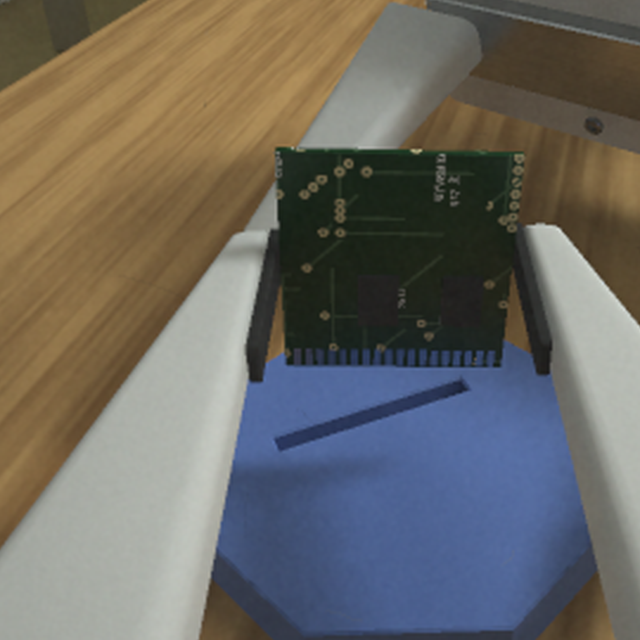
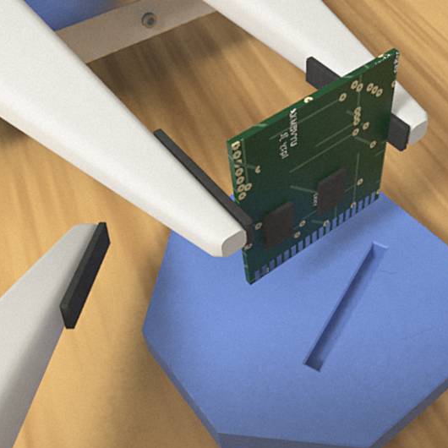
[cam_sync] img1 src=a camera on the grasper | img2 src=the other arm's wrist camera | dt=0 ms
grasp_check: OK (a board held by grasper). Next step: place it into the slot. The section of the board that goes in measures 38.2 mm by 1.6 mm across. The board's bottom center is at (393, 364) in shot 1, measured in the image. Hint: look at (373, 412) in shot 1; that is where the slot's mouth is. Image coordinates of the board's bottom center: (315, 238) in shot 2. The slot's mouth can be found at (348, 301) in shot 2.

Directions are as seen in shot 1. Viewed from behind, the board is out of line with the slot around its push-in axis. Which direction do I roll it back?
Counterclockwise

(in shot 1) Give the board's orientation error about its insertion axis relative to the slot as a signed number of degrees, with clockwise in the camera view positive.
22.7°

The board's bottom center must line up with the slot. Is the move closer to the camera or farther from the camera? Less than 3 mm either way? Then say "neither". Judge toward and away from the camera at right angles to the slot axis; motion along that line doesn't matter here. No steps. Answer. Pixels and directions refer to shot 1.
Farther

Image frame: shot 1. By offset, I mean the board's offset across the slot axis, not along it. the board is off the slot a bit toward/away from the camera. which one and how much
toward, 9 mm

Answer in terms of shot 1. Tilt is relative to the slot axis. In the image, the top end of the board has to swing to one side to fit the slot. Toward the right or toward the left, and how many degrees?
Toward the left, 2.6°

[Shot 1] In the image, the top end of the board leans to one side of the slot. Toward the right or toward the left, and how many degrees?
Toward the right, 2.6°

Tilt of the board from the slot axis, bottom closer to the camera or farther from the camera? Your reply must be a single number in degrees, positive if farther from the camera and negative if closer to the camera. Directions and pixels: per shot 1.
-0.5
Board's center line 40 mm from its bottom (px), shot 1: (399, 162)
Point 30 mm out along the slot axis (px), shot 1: (368, 288)
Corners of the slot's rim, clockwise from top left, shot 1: (273, 436), (460, 377), (468, 389), (278, 449)
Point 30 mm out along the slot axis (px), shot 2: (360, 223)
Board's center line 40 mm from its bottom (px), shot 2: (318, 101)
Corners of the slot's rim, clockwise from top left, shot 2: (373, 242), (386, 247), (319, 370), (304, 362)
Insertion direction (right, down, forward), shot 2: [-0.01, 0.64, 0.77]
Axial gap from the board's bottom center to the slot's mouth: 20 mm
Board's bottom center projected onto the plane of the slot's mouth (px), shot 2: (312, 286)
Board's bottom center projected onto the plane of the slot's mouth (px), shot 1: (395, 444)
